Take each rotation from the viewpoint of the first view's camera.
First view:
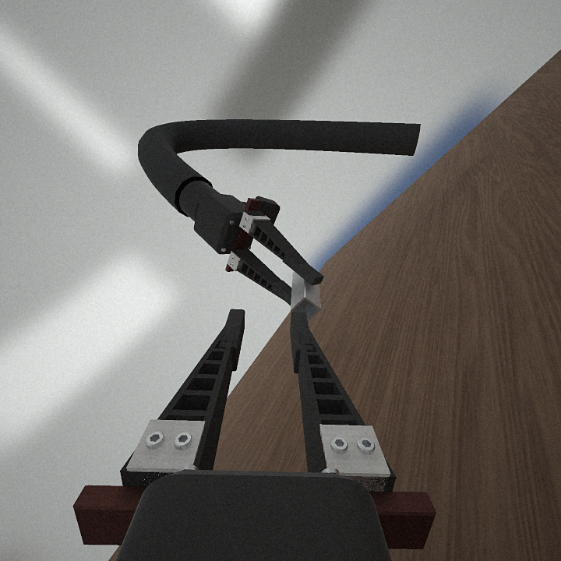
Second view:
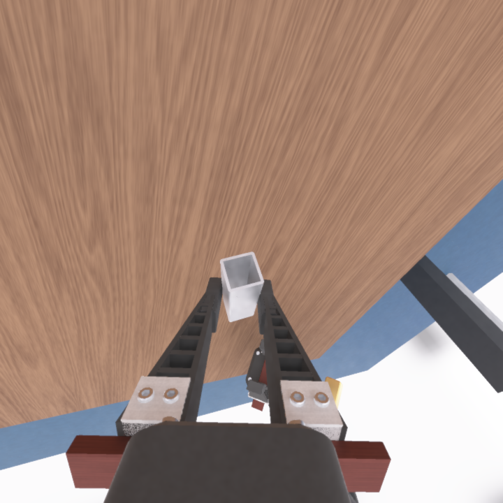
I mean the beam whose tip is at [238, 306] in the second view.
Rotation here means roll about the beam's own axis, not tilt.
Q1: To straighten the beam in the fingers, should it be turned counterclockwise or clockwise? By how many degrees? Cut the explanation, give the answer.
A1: Counterclockwise, 18.6°
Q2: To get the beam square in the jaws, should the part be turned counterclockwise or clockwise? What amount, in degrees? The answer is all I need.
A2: Counterclockwise, 18.6°
